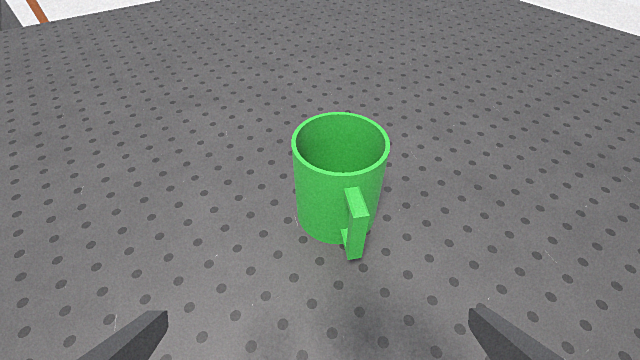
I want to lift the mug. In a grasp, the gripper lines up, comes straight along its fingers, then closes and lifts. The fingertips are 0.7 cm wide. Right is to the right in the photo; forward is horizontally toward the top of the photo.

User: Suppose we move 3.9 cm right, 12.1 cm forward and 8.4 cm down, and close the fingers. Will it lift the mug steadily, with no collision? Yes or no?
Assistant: Yes

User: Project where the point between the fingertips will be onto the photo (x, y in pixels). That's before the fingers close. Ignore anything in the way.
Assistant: [369, 197]

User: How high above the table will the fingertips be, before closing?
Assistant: 7.0 cm
